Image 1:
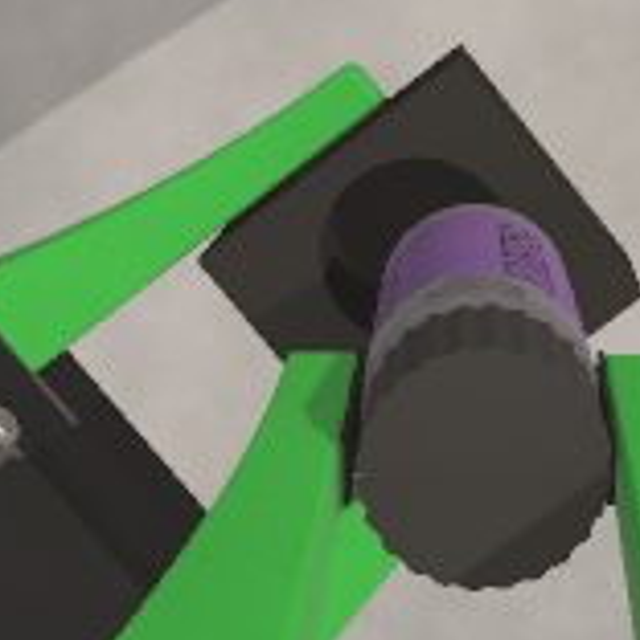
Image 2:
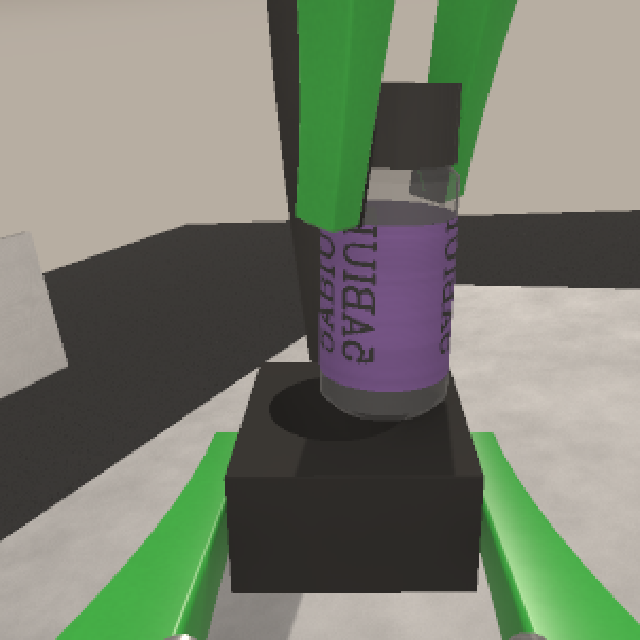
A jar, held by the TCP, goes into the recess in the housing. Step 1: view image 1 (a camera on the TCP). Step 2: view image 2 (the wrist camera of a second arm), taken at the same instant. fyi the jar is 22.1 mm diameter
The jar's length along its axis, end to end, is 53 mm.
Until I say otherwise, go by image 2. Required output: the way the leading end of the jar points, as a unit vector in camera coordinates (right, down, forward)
[-0.02, 0.96, 0.29]
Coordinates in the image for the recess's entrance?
[338, 405]
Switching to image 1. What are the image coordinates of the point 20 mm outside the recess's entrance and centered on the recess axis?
[408, 300]
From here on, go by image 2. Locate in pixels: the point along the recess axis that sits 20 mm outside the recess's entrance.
[337, 294]
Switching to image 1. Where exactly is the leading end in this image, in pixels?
[474, 289]
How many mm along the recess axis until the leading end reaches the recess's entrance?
0.4 mm
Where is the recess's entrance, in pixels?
[417, 253]
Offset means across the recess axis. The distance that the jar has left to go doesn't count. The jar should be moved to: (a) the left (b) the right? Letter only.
a
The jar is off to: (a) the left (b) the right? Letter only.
b
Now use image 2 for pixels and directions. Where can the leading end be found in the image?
[383, 396]
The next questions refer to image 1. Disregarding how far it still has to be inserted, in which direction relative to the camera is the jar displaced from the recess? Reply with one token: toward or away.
away
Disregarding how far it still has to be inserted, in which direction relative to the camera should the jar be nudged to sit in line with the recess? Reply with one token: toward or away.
toward
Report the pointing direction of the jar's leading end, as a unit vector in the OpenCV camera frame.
[-0.06, -0.13, 0.99]
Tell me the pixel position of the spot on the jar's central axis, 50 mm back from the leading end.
[483, 457]
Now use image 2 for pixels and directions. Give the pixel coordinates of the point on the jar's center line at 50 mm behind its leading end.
[392, 100]
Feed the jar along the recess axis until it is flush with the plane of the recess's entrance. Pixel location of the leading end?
[382, 398]
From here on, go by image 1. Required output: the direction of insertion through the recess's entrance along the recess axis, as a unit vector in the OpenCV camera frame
[-0.03, -0.12, 0.99]
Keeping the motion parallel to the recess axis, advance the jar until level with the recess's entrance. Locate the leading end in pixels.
[474, 288]
